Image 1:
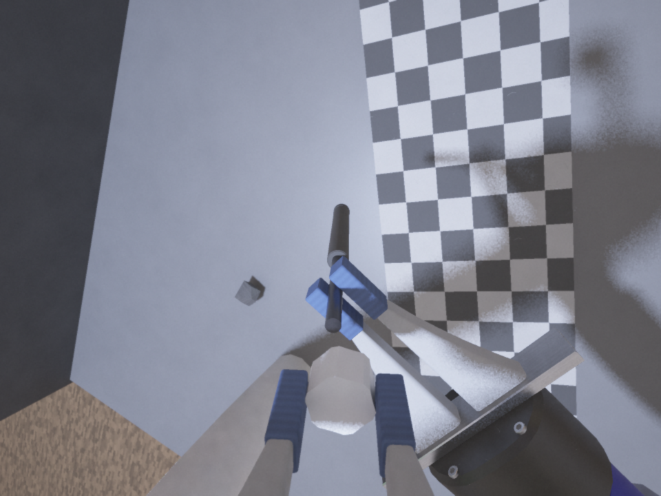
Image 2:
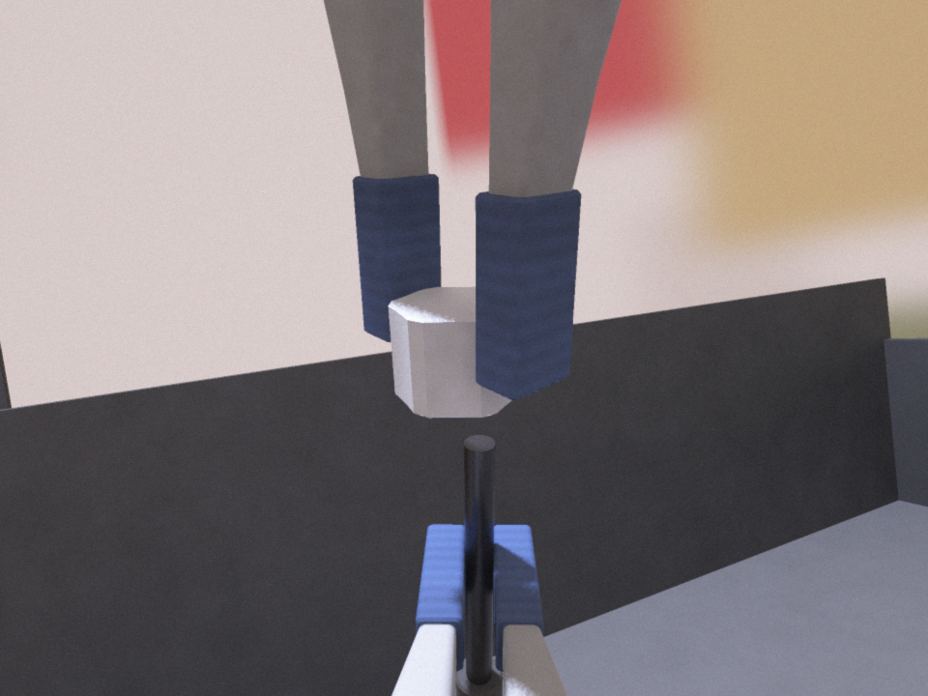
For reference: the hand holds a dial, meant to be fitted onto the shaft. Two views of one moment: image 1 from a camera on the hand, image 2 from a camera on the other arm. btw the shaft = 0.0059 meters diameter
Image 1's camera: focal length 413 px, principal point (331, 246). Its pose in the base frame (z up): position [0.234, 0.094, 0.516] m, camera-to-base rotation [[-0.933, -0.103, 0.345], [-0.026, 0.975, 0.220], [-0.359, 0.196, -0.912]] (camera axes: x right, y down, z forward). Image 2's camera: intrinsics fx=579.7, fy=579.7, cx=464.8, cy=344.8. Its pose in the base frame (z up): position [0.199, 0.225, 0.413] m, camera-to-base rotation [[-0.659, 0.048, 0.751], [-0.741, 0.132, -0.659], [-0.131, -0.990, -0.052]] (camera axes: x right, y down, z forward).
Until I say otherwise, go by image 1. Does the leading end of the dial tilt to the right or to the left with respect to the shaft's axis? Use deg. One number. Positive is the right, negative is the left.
2

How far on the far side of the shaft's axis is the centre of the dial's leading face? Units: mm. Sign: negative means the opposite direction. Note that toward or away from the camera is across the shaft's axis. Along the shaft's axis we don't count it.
8

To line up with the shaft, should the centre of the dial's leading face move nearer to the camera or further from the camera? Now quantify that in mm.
nearer, 8 mm

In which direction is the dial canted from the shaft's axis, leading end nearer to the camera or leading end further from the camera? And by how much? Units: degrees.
0 degrees

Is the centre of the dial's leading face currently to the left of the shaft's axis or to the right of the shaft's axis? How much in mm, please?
right, 4 mm

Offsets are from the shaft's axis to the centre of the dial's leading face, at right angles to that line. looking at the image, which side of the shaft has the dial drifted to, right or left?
right
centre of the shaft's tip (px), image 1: (333, 325)
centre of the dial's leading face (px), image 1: (342, 373)
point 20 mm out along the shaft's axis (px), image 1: (330, 360)
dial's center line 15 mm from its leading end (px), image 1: (340, 406)
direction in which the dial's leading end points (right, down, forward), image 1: [0.08, -0.34, 0.94]
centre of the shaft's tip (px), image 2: (479, 443)
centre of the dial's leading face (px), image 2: (458, 391)
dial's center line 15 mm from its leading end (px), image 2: (455, 303)
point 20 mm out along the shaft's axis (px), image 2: (479, 344)
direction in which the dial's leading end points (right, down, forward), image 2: [0.03, 0.94, 0.35]
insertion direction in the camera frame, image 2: [0.01, 0.93, 0.37]
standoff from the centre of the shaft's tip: 15 mm
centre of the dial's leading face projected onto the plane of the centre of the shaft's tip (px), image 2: (459, 468)
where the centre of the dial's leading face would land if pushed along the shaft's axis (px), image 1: (343, 346)
